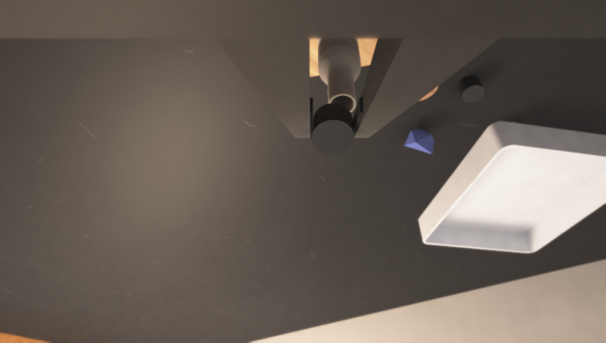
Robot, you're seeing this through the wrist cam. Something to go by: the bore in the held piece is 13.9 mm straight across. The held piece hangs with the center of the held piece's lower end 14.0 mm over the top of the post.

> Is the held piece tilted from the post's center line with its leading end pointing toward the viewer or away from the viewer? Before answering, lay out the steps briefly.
If it were straight, the held piece would be seen about 42° from end-on
It's seen about 31° from end-on
Its rear end leans 42 - 31 = 11° toward the viewer, so its leading end points away from the viewer
So: Away
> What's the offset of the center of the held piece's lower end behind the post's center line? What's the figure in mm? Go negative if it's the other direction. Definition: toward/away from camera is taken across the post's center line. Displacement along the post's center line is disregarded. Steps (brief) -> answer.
Leading end at (332, 120), post at (342, 104)
Gap along the axis ≈ 14.0 mm
Pushed straight on, it lands at (331, 99)
Its miss has a component of 6.3 px toward the viewer
Scale that way ≈ 1.75 px/mm
Offset = 6.3 / 1.75 = 3.6 mm
So: -3.6
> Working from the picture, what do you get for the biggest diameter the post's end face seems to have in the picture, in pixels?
28
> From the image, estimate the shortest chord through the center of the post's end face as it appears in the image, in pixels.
22
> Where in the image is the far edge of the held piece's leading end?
(333, 136)
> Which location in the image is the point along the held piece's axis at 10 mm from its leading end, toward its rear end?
(332, 133)
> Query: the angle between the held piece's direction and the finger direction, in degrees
52
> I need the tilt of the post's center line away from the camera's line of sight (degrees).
40
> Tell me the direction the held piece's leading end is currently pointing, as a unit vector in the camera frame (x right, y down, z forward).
[0.04, -0.64, 0.77]
